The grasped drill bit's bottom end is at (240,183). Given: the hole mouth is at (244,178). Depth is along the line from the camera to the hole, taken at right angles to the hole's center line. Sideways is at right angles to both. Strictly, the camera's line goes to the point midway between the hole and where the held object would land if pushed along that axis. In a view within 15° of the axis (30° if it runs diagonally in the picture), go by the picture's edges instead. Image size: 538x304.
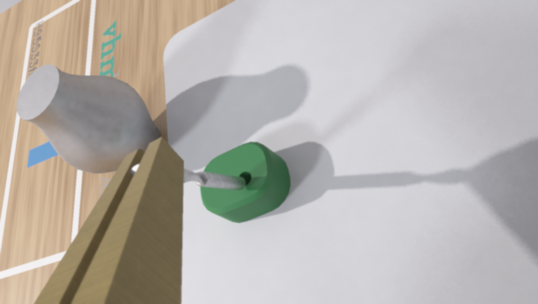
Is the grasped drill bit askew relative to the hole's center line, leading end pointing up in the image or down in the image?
Up
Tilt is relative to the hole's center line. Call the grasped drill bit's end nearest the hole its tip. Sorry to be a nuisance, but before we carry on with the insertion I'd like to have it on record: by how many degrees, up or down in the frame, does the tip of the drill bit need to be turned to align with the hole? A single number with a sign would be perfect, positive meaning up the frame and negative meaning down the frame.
-11°
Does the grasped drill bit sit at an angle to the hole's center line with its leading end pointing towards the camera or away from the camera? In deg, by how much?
Away, 10 degrees
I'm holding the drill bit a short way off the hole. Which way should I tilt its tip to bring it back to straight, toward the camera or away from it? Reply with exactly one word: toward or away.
toward
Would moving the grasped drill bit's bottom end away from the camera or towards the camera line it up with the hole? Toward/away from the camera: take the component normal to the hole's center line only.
Away
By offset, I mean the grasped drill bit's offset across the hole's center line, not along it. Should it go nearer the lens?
No
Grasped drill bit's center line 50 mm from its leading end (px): (151,172)
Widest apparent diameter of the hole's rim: 15 px
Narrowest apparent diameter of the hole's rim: 12 px
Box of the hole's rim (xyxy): [238, 171, 251, 185]
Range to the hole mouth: 19.9 cm
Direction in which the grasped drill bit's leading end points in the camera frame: [0.46, 0.12, 0.88]
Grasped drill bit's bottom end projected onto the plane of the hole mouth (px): (243,185)
